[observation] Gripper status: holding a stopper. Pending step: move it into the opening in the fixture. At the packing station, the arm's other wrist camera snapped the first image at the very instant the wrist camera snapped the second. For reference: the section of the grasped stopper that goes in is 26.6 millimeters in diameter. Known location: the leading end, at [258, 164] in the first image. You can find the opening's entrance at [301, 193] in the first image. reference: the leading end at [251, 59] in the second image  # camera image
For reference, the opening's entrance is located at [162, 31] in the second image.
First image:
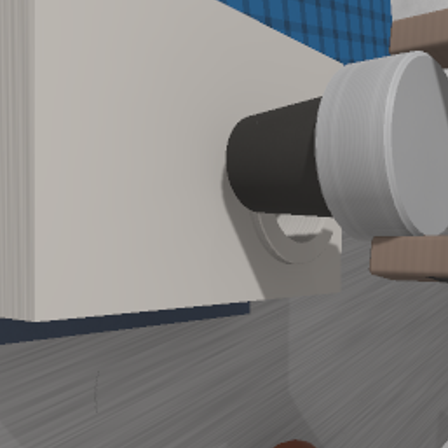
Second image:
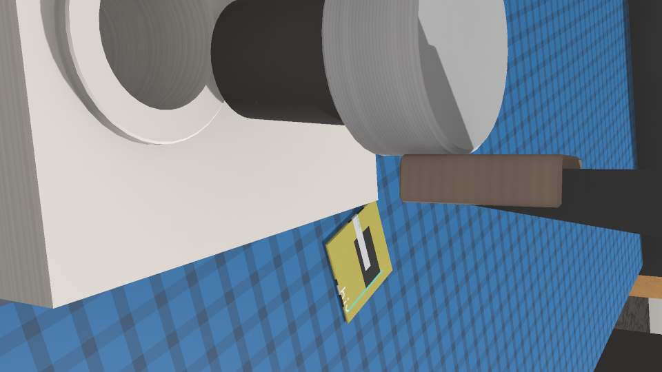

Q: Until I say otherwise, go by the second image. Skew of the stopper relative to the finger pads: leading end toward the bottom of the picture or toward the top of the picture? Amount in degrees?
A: 0 degrees
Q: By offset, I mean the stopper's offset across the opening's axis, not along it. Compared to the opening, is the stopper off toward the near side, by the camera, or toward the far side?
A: Toward the far side, 20 mm.
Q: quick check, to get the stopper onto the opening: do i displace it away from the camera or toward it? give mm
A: toward the camera, 20 mm
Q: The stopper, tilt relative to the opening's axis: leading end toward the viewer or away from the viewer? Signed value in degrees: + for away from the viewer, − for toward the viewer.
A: 0
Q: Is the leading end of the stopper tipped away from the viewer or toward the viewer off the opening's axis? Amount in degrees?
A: 0 degrees
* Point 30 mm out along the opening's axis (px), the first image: [401, 187]
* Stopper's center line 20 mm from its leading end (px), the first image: [327, 157]
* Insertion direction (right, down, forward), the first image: [-0.83, -0.02, 0.56]
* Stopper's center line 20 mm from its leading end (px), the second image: [338, 51]
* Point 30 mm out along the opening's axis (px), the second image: [304, 12]
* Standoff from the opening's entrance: 2 mm
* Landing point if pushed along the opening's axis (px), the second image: [243, 59]
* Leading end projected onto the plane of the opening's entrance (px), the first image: [252, 165]
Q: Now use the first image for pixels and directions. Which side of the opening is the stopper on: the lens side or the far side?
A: the lens side
